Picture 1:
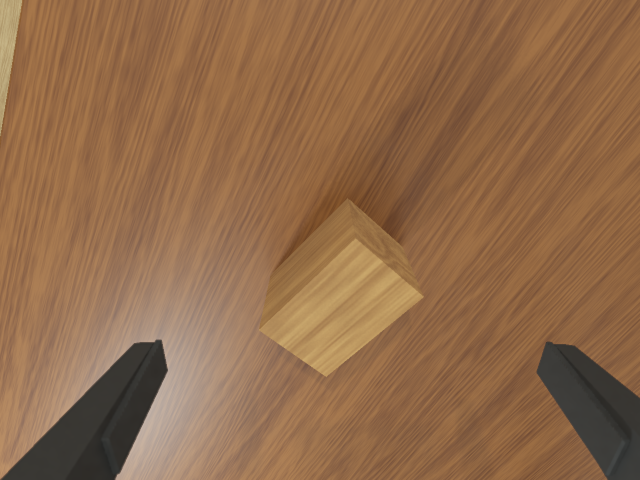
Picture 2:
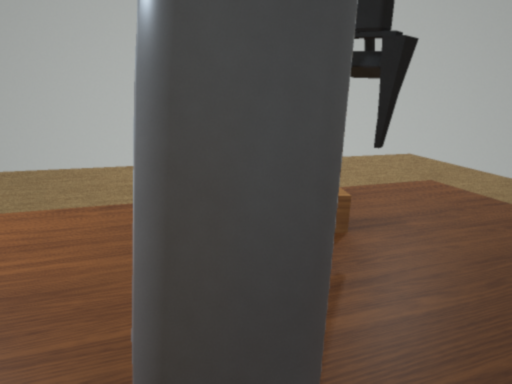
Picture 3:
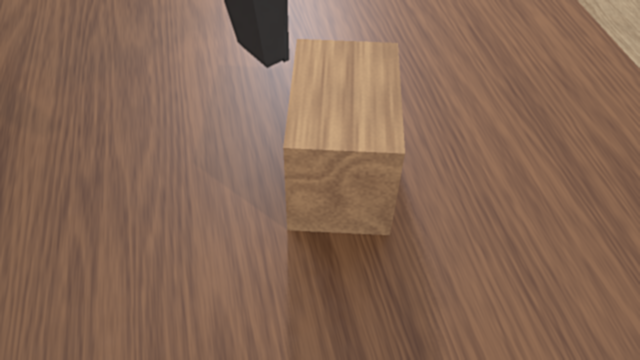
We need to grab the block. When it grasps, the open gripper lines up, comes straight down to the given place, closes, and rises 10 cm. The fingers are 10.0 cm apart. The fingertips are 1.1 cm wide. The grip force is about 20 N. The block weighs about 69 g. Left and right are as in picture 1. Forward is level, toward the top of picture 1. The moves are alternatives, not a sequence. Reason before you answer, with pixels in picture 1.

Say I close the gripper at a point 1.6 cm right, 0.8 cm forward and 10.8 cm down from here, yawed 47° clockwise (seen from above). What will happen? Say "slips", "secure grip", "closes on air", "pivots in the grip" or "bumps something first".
Open fingertips: (300, 119) and (427, 258)
Their height above the table: -0.3 cm
Way in: a finger hits the table at (421, 267).
Answer: bumps something first

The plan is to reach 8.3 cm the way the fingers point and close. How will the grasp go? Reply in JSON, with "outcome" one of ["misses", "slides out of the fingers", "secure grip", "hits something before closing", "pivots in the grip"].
Open fingertips: (228, 228) and (448, 229)
Their height above the table: 2.2 cm
Way in: clear.
The fingers overlap it by 2.5 cm from their tips.
They meet a corner or a slope.
That's too steep for friction to hold.
Answer: {"outcome": "slides out of the fingers"}

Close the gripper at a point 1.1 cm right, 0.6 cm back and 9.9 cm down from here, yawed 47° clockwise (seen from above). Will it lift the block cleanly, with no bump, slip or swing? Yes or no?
Open fingertips: (289, 152) and (419, 288)
Their height above the table: 0.6 cm
Way in: clear.
The fingers overlap it by 4.1 cm from their tips.
Width at the pads: 4.1 cm
Once gripped, the pads press on it about 5° from head-on.
Weight: about 69 g
Center of mass: (337, 284), 2.7 cm horizontally from the middle of where it's gripped
The pads can hold that.
Answer: Yes

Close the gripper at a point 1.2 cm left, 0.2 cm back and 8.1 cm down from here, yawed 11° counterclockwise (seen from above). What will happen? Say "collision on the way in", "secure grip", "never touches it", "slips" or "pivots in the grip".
Open fingertips: (205, 252) and (422, 215)
Their height above the table: 2.5 cm
Way in: clear.
The fingers overlap it by 2.2 cm from their tips.
They meet a corner or a slope.
That's too steep for friction to hold.
Answer: slips

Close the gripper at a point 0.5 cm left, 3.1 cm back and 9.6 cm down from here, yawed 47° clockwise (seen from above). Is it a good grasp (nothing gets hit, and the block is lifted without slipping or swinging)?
Open fingertips: (257, 206) and (387, 330)
Their height above the table: 0.9 cm
Way in: clear.
The fingers overlap it by 3.8 cm from their tips.
Width at the pads: 4.0 cm
Once gripped, the pads press on it head-on.
Weight: about 69 g
Center of mass: (337, 284), 0.5 cm horizontally from the middle of where it's gripped
The pads can hold that.
Answer: Yes.

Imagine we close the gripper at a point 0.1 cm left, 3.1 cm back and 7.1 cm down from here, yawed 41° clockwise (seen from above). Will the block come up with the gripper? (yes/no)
Open fingertips: (250, 235) and (411, 356)
Their height above the table: 3.4 cm
Way in: clear.
The fingers overlap it by 1.2 cm from their tips.
Width at the pads: 4.0 cm
Once gripped, the pads press on it head-on.
Weight: about 69 g
Center of mass: (337, 284), 0.2 cm horizontally from the middle of where it's gripped
The pads can hold that.
Answer: yes
